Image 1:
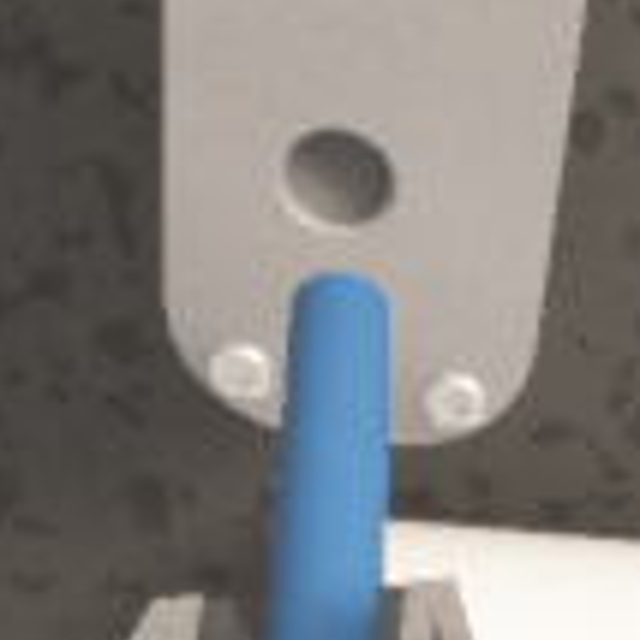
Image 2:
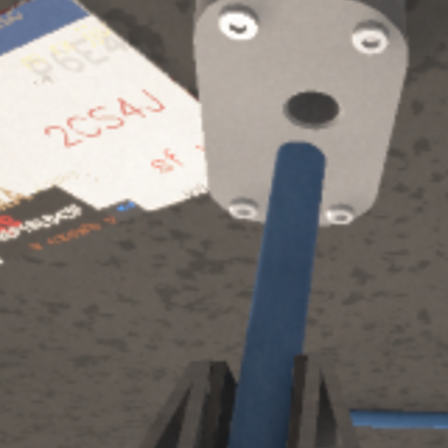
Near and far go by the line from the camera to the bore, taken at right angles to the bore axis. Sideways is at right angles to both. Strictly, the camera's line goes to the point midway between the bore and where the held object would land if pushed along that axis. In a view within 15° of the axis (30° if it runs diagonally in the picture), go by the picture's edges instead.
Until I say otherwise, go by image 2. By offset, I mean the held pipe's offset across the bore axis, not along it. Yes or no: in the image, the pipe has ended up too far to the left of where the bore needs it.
Yes

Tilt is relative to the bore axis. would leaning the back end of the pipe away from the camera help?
yes

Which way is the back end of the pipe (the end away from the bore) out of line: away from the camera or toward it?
Toward it

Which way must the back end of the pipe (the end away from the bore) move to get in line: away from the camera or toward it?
Away from the camera

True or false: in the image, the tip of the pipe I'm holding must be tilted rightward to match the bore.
False

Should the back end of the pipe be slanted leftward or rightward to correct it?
It should be slanted rightward.

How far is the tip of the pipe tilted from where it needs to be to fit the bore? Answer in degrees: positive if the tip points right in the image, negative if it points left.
+6°

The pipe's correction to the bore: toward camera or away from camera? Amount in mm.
Away from camera, 4.0 mm.

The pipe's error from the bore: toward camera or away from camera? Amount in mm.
Toward camera, 4.0 mm.
